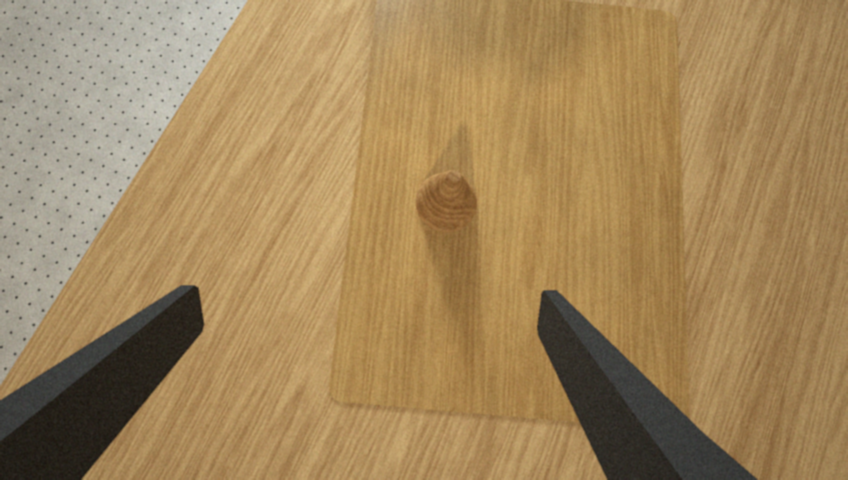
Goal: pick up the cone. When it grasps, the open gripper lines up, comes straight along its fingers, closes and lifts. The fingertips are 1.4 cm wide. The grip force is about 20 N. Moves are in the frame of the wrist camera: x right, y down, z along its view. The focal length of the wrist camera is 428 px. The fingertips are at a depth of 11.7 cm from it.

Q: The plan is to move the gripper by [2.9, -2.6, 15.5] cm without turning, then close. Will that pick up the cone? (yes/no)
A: no

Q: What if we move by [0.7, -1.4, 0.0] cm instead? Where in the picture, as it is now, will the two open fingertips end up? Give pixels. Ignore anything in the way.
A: [228, 253] and [565, 258]

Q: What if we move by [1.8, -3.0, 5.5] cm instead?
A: [318, 210] and [547, 215]
